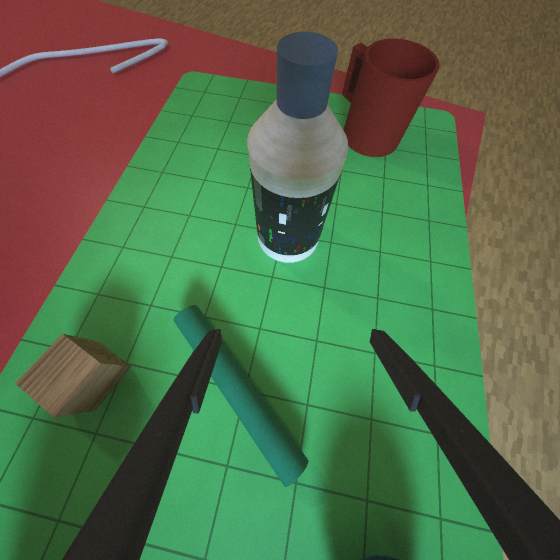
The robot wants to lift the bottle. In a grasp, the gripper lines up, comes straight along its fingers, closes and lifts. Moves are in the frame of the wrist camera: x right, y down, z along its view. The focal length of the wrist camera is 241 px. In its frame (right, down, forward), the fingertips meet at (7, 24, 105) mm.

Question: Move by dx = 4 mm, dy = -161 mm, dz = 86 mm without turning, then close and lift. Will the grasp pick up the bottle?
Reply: Yes.
